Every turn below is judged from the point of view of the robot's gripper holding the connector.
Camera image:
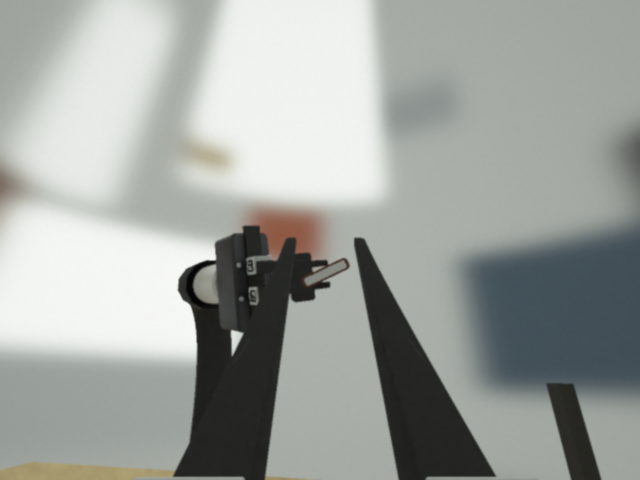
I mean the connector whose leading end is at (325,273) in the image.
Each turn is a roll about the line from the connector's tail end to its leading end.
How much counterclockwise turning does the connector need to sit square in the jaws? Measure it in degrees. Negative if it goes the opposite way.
+19
